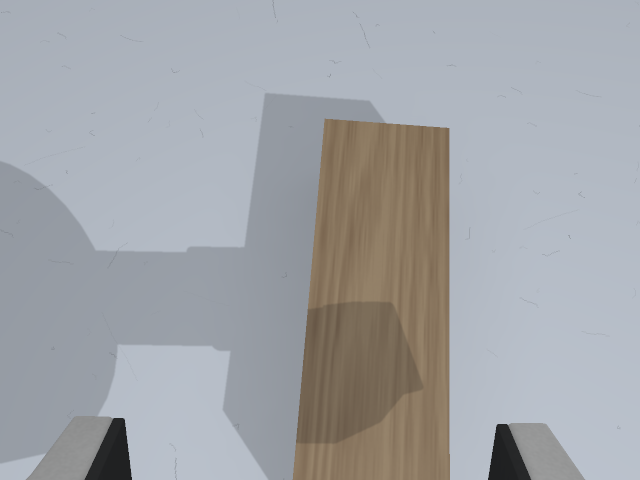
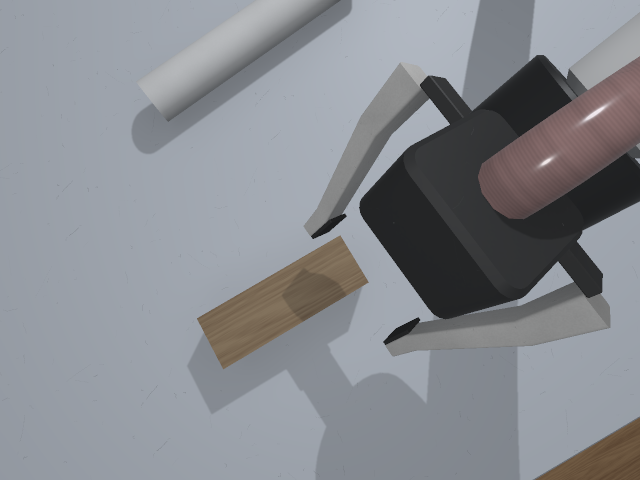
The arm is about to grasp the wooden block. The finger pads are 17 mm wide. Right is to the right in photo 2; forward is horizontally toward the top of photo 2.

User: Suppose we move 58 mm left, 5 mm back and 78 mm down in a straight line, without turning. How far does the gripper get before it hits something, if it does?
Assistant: About 79 mm
